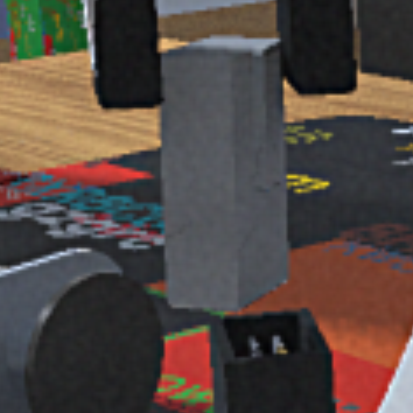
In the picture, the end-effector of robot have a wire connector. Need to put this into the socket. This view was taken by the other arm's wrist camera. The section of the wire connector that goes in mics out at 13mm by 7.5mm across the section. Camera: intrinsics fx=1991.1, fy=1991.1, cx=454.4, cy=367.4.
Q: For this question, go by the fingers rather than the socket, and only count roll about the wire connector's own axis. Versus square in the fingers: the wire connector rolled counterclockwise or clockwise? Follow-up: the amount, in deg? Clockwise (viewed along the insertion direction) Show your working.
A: Across its tip, its midline runs from (195, 292) to (264, 297)
Square in the fingers, that would run from (191, 296) to (267, 292)
So it's rolled about 29° clockwise
=> Clockwise, 29°
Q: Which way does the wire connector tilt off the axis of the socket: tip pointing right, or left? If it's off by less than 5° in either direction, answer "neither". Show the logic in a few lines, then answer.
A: Tip at (229, 294)
20 mm back along its center line: (222, 94)
If it were straight, that would be at (215, 95)
The difference has a component of 6.9 px right
At about 10.41 px/mm, that's 6.9 / 10.41 = 0.7 mm
Its upper end leans asin(0.7 / 20) = 2° that way, so its tip points left
=> neither
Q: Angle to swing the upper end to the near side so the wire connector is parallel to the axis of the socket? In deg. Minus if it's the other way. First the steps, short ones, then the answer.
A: Tip at (229, 294)
20 mm back along its center line: (222, 94)
If it were straight, that would be at (215, 95)
The difference has a component of 1.0 px to the far side
At about 1.84 px/mm, that's 1.0 / 1.84 = 0.5 mm
Its upper end leans asin(0.5 / 20) = 1° that way, so its tip points to the near side
=> 1
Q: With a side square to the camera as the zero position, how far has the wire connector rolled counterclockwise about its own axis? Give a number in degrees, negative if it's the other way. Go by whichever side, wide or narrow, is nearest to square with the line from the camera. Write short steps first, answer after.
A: Across its tip, its midline runs from (195, 292) to (264, 297)
Square to the camera, that would run from (191, 295) to (267, 293)
So it's rolled about 24° clockwise
=> -24
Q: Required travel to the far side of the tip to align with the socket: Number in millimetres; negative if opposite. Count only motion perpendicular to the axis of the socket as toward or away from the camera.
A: 0.5
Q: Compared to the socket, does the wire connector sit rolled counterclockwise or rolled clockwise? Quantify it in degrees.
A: Clockwise, 29°
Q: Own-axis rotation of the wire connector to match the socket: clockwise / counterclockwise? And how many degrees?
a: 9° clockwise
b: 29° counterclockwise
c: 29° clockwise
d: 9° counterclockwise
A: b
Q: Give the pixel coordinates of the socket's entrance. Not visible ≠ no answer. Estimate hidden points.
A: (267, 334)
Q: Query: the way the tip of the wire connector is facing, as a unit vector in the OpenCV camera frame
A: [0.00, 0.96, 0.28]
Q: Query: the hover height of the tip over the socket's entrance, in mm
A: 4.5 mm
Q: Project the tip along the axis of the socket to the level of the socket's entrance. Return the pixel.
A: (232, 338)
